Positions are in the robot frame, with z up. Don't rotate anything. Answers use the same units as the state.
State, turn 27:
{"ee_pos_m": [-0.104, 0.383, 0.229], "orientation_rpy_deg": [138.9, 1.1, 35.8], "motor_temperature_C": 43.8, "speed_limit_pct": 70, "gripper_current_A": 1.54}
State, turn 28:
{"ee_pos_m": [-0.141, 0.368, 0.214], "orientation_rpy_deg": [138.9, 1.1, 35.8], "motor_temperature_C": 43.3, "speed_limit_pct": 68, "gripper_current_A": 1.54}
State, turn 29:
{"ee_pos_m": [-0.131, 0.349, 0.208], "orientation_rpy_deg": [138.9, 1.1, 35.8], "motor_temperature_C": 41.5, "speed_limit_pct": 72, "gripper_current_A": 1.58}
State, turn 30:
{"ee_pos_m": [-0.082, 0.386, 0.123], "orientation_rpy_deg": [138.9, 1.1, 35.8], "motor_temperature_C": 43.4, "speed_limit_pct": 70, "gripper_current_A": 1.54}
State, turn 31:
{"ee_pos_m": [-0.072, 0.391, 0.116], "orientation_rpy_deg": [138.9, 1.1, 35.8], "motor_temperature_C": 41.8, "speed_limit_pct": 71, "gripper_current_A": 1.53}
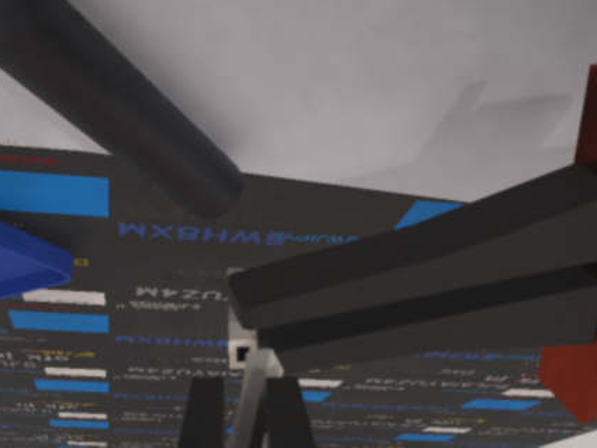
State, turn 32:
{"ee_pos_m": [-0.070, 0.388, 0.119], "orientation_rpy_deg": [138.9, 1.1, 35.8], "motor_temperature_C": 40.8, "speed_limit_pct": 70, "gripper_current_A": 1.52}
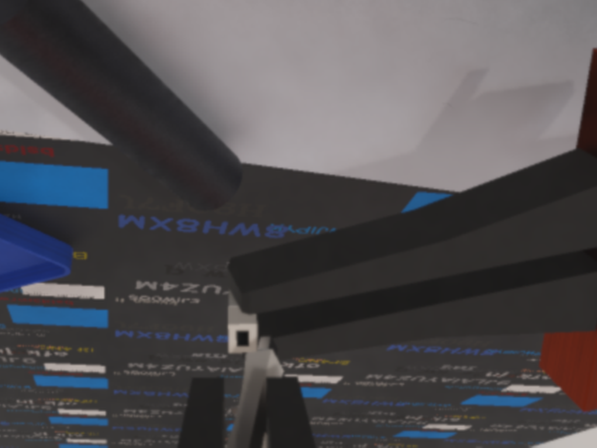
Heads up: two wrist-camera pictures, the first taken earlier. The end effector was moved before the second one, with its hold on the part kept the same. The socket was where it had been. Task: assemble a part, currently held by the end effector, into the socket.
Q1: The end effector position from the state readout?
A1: [-0.070, 0.388, 0.119]
